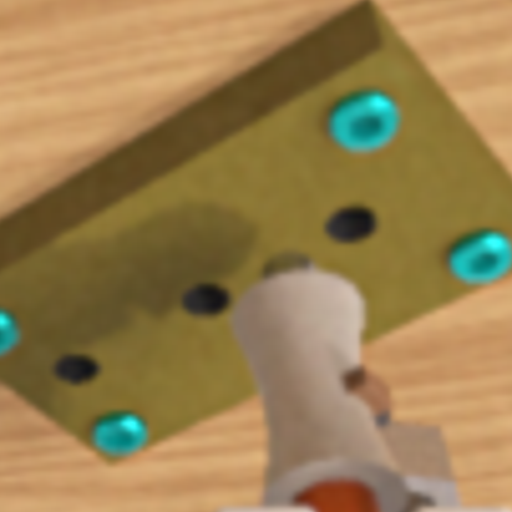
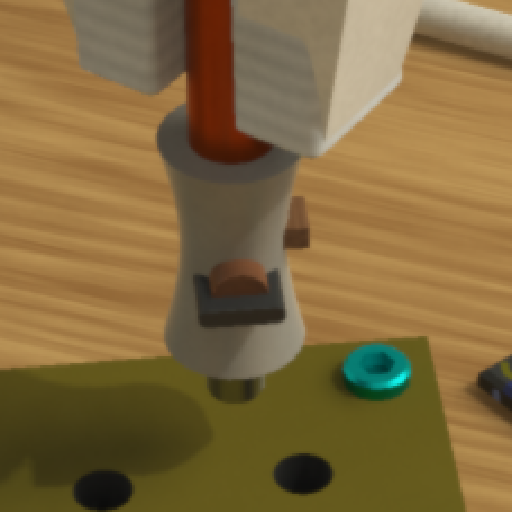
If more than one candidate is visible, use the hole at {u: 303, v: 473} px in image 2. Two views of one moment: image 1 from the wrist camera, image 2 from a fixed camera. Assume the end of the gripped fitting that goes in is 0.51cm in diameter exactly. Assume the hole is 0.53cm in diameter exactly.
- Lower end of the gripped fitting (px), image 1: [287, 268]
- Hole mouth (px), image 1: [351, 224]
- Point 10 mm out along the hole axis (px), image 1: [368, 298]
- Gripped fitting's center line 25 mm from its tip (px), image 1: [330, 483]
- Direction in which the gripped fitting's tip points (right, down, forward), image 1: [-0.02, -0.71, 0.71]
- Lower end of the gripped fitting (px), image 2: [235, 385]
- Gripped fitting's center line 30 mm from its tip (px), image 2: [231, 107]
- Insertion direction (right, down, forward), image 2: [-0.03, 0.73, 0.68]
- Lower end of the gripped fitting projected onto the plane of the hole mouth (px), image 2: [237, 440]
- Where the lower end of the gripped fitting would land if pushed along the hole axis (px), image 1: [278, 221]

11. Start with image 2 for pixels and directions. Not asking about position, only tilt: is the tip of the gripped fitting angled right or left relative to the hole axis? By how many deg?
Left, 1 deg

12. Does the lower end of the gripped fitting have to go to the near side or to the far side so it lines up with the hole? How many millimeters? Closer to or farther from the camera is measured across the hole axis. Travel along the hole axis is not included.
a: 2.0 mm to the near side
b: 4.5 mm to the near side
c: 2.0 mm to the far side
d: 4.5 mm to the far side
b

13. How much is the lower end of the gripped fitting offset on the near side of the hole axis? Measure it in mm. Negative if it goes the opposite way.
-4.5

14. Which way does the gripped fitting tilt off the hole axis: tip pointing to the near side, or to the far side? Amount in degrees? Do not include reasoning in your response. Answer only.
Far side, 1 deg

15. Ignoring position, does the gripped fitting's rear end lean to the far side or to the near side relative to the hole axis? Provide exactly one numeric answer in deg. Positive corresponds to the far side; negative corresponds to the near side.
-1
